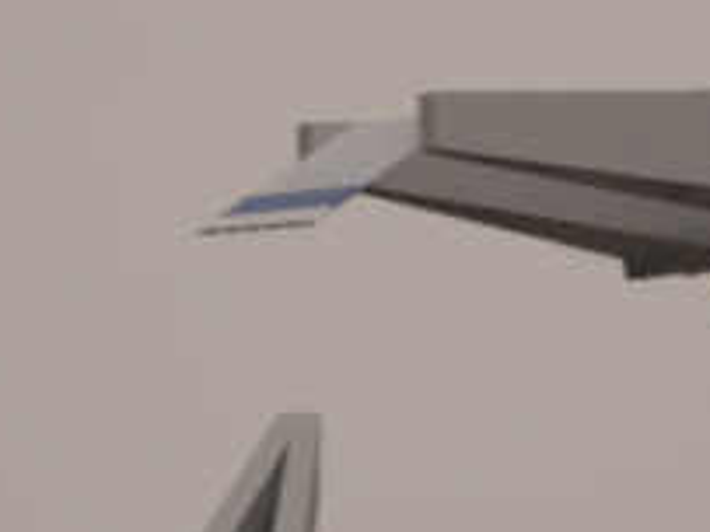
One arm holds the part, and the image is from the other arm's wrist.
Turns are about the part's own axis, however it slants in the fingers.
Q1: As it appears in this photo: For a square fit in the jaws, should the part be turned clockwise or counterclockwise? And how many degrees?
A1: counterclockwise, 4 deg

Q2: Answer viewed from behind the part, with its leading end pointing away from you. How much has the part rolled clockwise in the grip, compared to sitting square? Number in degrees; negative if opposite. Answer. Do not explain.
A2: -4

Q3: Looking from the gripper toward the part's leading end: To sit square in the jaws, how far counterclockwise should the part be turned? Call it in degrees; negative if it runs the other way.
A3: -4
